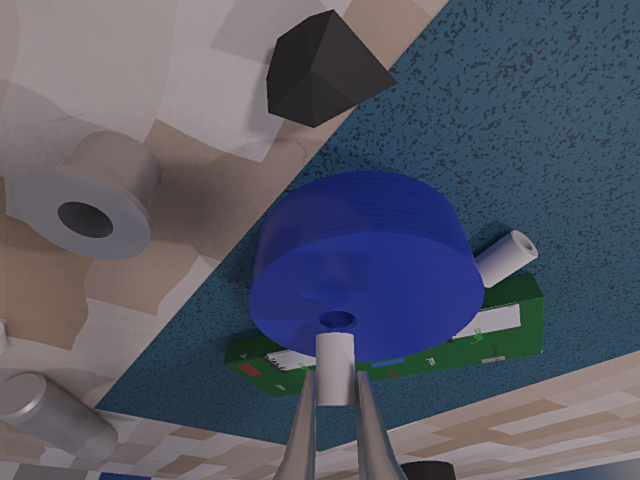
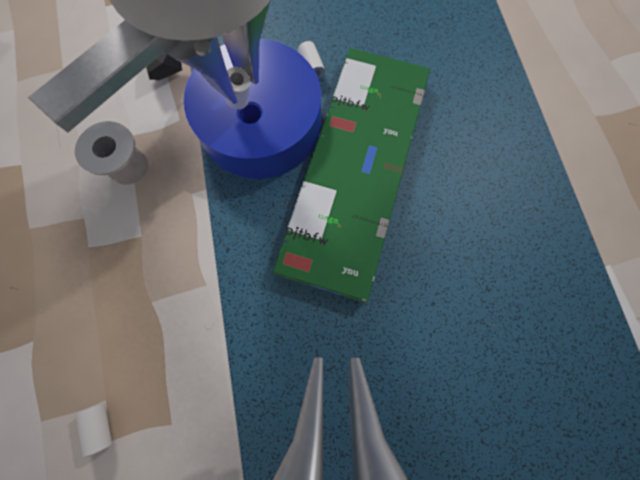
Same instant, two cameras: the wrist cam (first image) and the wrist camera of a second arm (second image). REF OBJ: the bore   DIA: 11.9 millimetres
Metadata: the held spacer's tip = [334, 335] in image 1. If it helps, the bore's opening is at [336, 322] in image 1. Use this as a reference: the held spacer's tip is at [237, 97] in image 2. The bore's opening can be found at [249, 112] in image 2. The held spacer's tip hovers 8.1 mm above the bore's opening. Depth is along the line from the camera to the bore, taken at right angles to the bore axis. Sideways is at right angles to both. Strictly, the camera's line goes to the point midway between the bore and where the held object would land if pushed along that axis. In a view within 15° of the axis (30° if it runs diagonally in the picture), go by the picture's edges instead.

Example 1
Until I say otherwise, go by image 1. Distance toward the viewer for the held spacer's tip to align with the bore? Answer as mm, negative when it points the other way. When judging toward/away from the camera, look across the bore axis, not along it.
-5.7

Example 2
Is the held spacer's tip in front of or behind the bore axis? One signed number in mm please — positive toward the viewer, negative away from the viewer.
+5.7

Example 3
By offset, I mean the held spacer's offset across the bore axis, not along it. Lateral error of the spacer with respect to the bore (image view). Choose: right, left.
Left

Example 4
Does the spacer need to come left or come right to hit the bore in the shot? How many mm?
Right, 0.7 mm

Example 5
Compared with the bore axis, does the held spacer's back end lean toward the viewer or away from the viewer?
away

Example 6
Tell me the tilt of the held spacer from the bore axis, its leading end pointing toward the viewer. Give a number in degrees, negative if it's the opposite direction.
+19
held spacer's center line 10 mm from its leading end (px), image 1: [335, 370]
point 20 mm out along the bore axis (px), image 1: [338, 381]
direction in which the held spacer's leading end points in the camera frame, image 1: [0.00, -0.91, 0.41]
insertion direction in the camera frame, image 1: [0.00, -0.74, 0.68]
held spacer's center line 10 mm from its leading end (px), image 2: [237, 88]
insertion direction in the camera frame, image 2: [0.00, 0.23, 0.97]
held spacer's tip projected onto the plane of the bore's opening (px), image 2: [240, 107]
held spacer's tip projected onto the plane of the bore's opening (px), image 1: [334, 313]

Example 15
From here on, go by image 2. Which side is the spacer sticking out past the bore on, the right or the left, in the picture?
left

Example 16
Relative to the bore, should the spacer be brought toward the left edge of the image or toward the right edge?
It should be brought toward the right edge.
